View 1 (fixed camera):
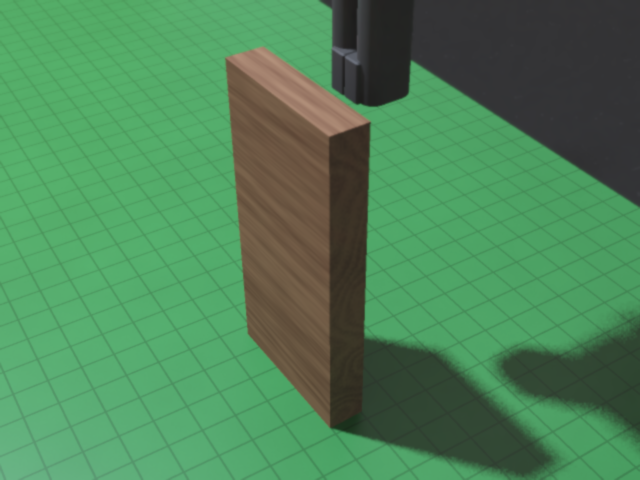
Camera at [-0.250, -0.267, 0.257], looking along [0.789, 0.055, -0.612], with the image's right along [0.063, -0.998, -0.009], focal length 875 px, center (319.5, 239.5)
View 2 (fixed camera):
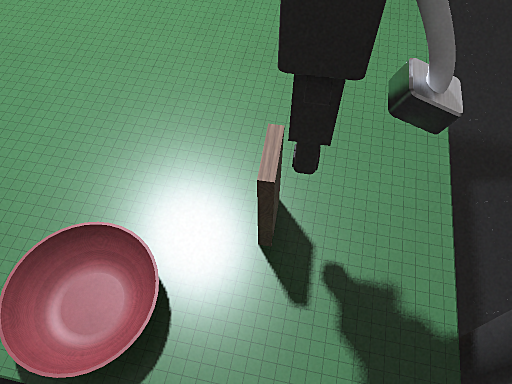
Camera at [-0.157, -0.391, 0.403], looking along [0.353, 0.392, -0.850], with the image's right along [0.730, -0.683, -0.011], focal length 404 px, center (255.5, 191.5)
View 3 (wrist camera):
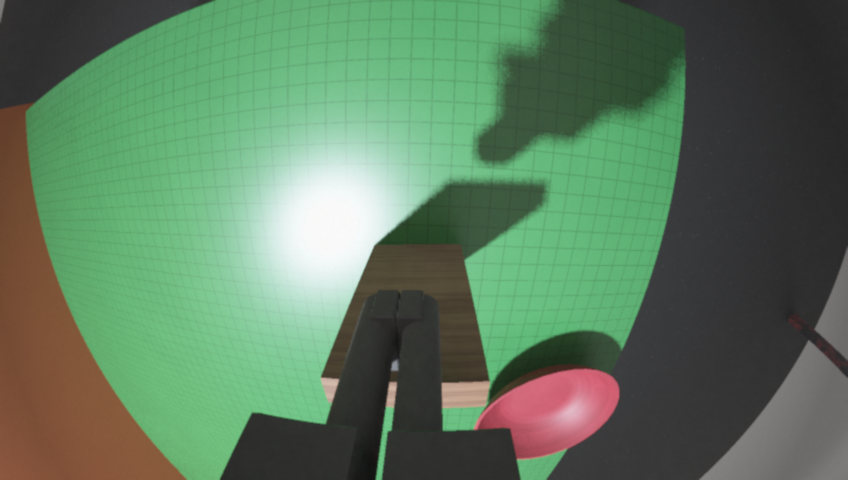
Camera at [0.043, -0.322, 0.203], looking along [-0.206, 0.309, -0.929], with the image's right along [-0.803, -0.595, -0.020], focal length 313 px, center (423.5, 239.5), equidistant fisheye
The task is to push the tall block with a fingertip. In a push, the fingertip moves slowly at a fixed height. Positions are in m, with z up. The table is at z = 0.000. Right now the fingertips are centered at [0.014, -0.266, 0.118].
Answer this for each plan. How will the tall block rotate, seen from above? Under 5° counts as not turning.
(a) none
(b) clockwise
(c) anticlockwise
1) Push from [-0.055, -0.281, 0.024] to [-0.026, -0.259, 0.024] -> a
